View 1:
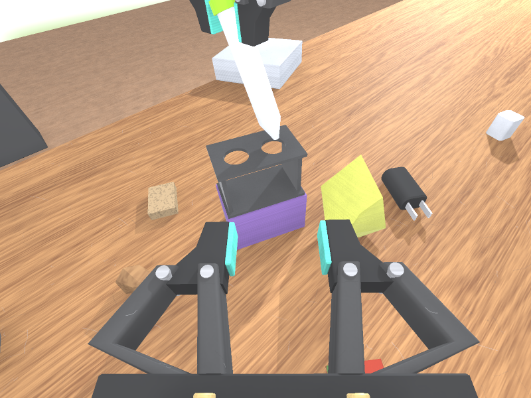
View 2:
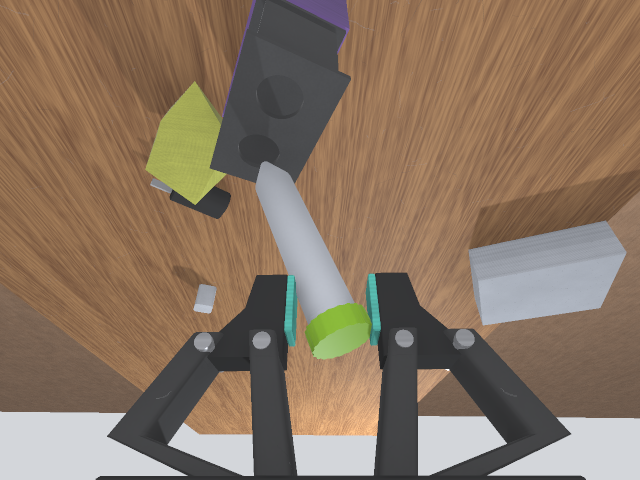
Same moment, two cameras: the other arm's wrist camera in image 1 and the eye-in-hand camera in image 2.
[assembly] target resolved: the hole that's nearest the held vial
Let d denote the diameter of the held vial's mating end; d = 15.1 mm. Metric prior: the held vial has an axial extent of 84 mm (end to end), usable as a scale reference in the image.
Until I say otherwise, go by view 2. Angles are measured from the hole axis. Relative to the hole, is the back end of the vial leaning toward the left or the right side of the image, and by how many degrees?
Toward the right side, 20 degrees
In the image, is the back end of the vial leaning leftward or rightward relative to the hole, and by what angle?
Rightward, 20°
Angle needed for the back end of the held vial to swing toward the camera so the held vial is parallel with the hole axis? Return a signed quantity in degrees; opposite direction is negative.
-8
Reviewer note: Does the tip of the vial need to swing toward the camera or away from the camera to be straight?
The tip needs to swing 8° toward the camera.
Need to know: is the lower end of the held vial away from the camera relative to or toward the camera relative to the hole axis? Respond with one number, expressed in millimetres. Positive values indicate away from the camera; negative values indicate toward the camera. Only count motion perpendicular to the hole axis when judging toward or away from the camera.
4.6
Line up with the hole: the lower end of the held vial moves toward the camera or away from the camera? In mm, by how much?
4.6 mm toward
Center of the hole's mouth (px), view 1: [273, 145]
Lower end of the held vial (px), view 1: [276, 138]
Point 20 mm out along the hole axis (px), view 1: [271, 120]
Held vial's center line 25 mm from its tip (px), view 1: [263, 103]
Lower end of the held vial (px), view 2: [265, 165]
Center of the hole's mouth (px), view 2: [258, 151]
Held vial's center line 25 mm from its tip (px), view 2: [282, 203]
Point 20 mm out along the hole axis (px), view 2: [253, 185]
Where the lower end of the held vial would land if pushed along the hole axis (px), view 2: [265, 161]
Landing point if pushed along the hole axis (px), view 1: [276, 141]
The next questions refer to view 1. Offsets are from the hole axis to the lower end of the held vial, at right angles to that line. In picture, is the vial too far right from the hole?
Yes
